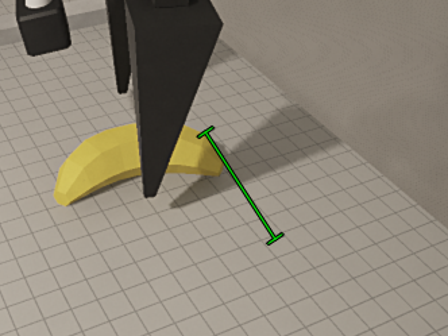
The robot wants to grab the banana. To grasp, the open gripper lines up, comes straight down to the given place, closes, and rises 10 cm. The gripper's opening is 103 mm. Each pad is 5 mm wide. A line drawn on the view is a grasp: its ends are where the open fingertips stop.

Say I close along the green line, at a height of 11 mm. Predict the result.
A finger catches its edge, and pushes it aside.
